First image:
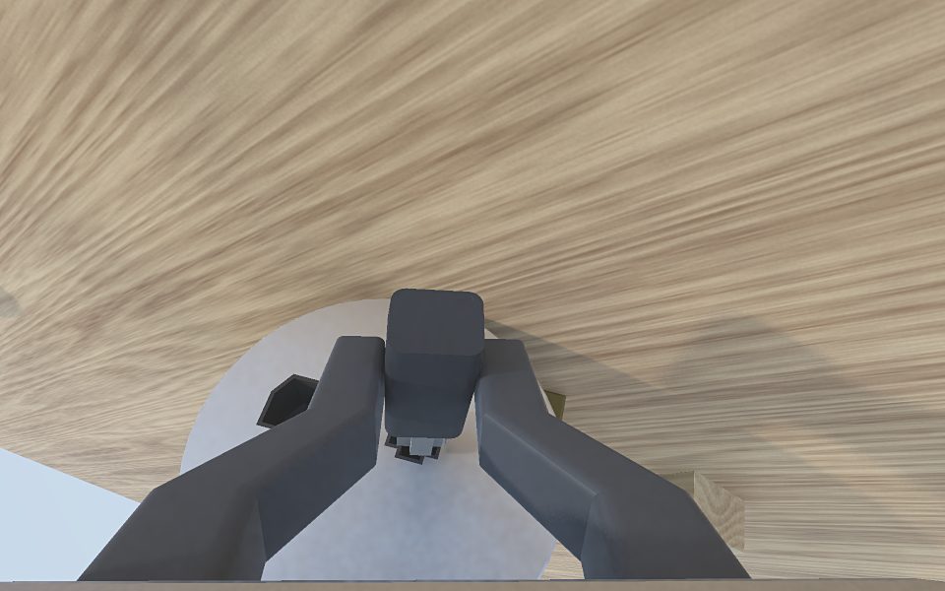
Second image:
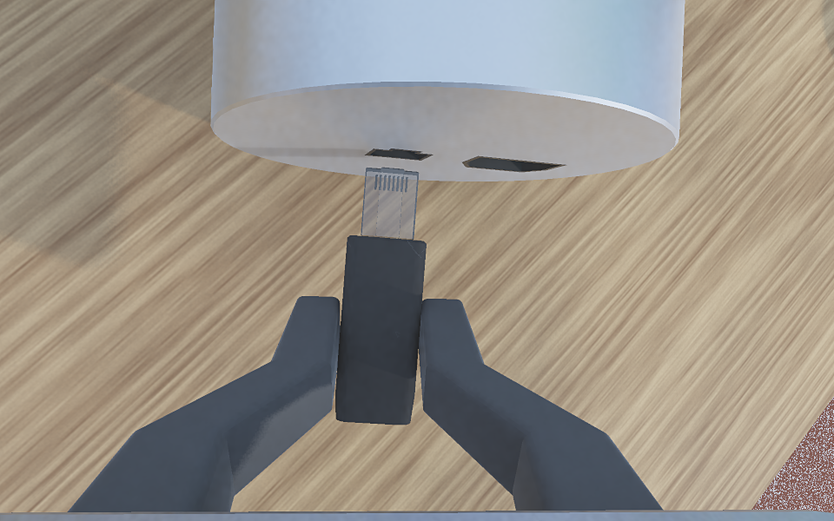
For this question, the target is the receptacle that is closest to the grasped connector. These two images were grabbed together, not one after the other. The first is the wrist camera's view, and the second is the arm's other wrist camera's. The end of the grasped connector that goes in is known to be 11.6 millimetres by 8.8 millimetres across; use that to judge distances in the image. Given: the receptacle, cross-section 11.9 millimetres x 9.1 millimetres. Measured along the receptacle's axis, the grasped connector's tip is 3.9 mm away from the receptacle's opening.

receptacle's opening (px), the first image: (415, 436)
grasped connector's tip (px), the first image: (420, 433)
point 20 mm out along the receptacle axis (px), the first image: (416, 405)
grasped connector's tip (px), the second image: (392, 171)
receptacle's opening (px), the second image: (398, 154)
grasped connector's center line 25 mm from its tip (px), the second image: (383, 283)
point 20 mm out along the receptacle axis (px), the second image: (395, 243)
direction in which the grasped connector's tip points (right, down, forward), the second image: [0.08, -1.00, -0.01]
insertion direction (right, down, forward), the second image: [0.04, -1.00, -0.01]
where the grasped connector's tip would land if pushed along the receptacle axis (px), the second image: (392, 153)
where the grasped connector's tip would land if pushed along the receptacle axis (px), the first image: (420, 439)
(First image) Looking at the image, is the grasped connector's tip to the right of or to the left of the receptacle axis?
right
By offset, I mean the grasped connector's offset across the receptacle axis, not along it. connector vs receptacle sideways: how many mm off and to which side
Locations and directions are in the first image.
1.3 mm, right
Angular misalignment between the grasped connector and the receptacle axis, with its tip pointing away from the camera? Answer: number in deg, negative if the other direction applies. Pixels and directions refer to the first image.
0
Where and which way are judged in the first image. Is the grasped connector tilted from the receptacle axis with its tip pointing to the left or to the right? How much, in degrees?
left, 2°
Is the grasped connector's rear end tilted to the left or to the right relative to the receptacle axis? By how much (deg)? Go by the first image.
right, 2°
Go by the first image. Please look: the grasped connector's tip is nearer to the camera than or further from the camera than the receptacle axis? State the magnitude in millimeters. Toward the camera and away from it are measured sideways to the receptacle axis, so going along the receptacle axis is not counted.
nearer, 0.7 mm
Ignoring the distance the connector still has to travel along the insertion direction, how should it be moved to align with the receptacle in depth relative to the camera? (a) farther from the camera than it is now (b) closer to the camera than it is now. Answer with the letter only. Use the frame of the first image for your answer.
a
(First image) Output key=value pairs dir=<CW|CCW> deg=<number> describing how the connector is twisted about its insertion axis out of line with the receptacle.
dir=CCW deg=14
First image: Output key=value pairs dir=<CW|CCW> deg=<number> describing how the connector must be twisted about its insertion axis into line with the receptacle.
dir=CW deg=14
